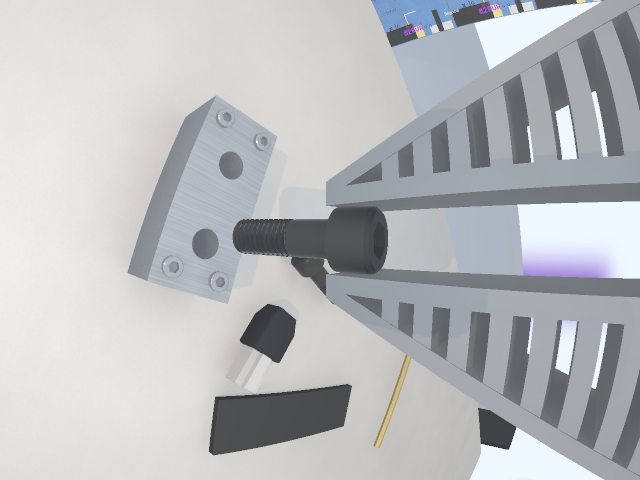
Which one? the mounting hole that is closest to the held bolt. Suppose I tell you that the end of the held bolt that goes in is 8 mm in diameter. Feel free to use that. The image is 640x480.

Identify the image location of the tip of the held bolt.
[243, 236]
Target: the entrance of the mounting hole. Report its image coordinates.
[205, 243]
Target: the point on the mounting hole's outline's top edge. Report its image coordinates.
[205, 228]
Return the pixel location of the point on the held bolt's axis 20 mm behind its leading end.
[319, 238]
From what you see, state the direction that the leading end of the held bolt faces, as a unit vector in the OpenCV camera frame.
[-0.88, -0.03, 0.48]
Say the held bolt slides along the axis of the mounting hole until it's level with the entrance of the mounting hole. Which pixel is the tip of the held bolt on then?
[204, 236]
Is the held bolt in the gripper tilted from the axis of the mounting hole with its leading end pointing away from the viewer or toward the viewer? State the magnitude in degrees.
toward, 14 degrees
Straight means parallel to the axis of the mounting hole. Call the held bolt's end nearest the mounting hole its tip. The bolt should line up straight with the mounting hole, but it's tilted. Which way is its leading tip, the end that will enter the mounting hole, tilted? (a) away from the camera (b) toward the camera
b
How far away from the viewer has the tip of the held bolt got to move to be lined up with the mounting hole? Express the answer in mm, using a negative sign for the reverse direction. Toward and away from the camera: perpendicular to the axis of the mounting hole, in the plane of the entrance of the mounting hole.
0.3
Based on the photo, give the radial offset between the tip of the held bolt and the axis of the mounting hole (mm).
2.0 mm
